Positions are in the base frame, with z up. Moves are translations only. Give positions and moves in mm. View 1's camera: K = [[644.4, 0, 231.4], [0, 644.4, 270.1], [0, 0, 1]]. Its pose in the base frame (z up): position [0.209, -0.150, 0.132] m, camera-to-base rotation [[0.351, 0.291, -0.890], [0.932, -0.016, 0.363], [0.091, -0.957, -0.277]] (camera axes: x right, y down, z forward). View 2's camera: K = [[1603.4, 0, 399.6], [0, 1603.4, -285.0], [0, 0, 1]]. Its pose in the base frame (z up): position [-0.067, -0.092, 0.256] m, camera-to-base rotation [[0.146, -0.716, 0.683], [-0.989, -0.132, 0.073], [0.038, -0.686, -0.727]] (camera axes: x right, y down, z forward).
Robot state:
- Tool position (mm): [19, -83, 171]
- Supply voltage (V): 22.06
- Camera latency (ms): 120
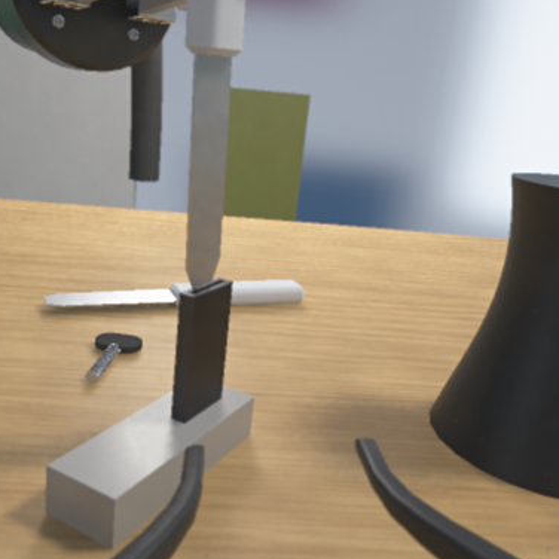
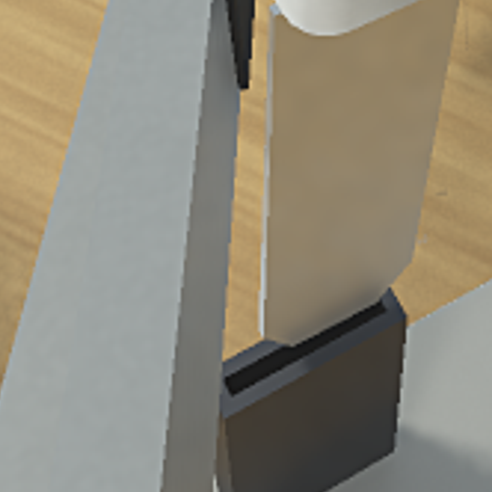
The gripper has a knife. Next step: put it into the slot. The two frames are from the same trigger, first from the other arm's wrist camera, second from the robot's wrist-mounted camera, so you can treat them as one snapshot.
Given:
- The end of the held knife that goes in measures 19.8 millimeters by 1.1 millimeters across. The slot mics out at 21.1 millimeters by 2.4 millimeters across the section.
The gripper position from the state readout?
[19, -83, 171]
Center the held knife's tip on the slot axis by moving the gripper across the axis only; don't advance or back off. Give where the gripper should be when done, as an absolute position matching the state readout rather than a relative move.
[16, -80, 171]
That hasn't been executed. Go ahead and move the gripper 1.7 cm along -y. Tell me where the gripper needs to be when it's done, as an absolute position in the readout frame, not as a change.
[19, -100, 171]
